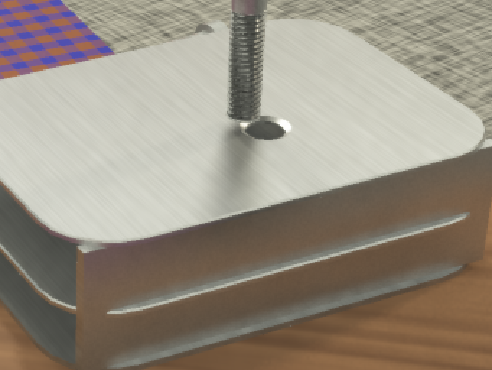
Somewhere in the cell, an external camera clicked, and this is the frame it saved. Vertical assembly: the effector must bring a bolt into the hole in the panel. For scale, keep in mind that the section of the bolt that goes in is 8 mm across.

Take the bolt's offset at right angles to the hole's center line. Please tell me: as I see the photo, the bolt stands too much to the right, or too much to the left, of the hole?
Too much to the left

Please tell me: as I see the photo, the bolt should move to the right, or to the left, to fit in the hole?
To the right

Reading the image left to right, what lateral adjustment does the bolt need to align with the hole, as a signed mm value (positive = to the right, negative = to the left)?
+5 mm
